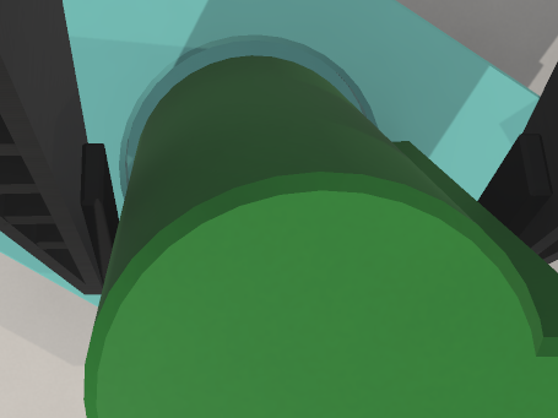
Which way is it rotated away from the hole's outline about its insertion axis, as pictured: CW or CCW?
CCW
